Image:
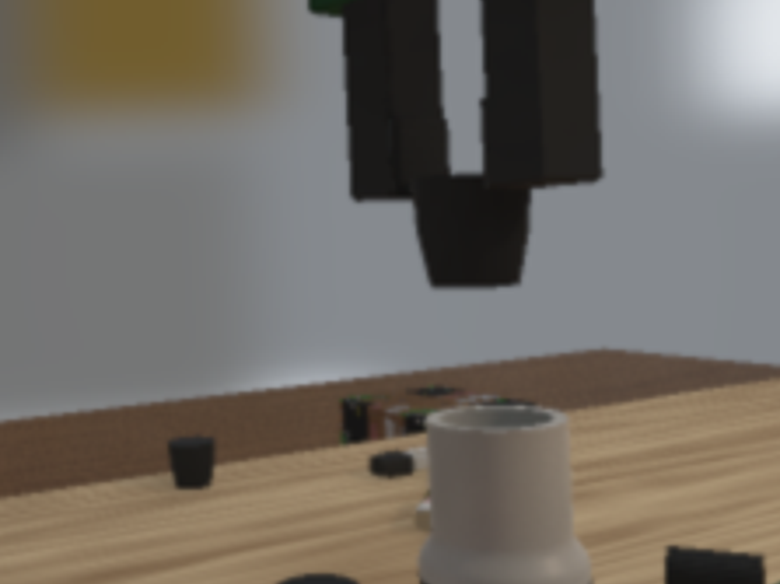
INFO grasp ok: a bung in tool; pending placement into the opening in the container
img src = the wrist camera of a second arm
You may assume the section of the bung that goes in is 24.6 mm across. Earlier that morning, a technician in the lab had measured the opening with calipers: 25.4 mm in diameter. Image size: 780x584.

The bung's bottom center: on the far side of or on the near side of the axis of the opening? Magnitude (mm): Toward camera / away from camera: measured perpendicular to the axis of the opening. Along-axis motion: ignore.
Can't tell exactly from this view: probably between 14.0 mm to the near side and 4.0 mm to the far side. I'd look again from closer, or from another side.
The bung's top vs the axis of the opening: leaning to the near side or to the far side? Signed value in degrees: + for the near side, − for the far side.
2
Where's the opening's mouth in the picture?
(496, 417)
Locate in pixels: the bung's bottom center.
(474, 285)
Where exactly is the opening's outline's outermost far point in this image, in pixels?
(495, 407)
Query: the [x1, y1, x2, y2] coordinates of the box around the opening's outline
[438, 407, 554, 428]
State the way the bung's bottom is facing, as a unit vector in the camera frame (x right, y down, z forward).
[0.05, 1.00, 0.04]
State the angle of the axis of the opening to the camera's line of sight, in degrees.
80
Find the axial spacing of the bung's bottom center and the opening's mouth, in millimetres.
30.2
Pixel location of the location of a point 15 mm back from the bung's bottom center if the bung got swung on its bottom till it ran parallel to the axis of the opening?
(471, 217)
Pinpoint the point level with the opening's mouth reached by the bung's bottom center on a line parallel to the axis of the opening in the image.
(481, 420)
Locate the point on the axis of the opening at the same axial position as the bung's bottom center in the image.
(489, 283)
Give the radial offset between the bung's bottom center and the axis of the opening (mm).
4.9
